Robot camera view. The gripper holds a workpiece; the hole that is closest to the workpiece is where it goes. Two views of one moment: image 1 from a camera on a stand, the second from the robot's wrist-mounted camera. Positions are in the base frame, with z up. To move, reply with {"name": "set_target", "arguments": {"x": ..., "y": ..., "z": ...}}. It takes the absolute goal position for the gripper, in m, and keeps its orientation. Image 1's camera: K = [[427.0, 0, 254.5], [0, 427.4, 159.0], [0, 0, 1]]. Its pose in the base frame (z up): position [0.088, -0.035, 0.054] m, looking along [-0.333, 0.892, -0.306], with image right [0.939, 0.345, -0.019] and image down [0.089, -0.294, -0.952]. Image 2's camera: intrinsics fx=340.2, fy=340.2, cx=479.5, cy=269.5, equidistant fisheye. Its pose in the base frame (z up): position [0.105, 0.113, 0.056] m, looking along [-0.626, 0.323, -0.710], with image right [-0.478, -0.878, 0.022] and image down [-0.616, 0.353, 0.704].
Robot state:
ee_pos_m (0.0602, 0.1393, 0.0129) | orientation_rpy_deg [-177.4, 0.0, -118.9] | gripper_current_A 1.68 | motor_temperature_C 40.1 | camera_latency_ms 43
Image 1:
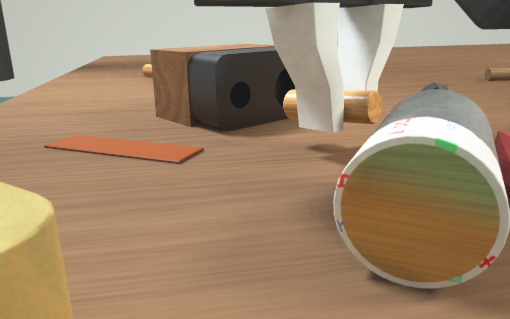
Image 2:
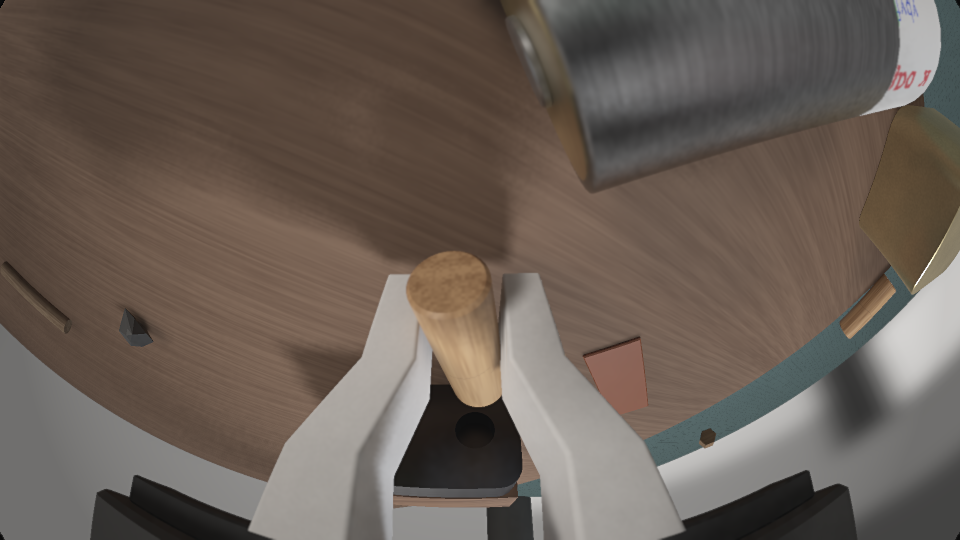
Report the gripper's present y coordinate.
0.1393 m

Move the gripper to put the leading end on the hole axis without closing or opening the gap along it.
{"name": "set_target", "arguments": {"x": 0.0609, "y": 0.1405, "z": 0.0127}}
